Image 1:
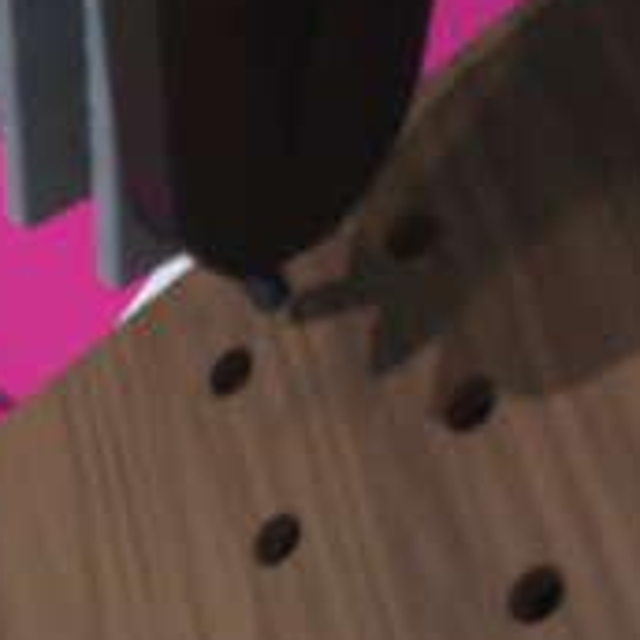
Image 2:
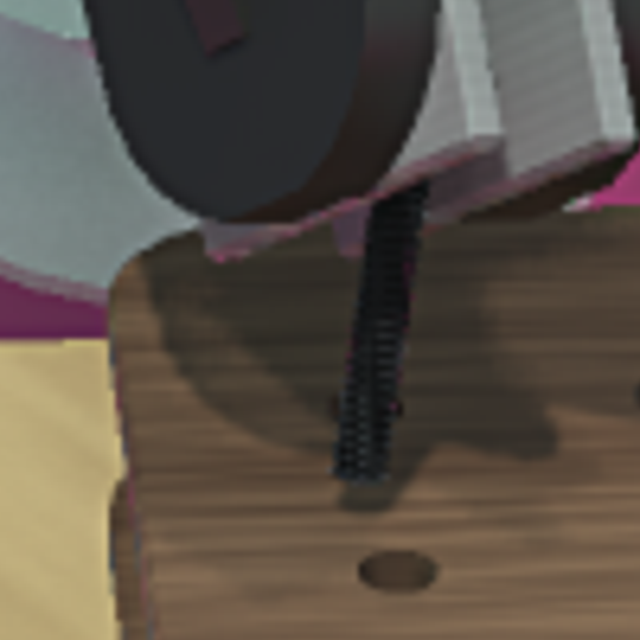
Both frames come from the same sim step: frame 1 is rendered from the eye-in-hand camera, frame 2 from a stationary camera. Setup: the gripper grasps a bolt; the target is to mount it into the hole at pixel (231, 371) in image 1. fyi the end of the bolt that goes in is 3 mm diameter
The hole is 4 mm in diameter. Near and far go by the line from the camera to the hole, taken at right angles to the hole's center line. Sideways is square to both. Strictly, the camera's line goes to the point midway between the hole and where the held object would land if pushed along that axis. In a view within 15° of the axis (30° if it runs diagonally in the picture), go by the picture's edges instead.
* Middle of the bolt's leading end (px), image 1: (271, 295)
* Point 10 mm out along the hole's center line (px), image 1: (141, 298)
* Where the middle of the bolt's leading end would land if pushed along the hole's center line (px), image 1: (288, 310)
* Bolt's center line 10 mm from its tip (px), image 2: (386, 281)

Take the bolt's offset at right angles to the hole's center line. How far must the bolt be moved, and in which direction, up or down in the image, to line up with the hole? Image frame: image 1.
5.7 mm down

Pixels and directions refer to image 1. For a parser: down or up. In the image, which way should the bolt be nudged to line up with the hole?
down
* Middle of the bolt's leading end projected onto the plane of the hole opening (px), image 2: (357, 513)

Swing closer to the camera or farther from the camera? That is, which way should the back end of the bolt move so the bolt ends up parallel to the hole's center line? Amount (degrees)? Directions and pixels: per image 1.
15° farther

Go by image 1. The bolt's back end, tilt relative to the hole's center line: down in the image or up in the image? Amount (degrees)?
11° up

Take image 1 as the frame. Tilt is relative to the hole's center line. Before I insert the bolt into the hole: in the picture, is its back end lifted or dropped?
Lifted
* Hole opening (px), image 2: (398, 571)
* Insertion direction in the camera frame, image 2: [-0.03, 0.87, 0.48]
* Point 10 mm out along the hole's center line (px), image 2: (402, 393)
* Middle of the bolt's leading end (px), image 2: (357, 478)
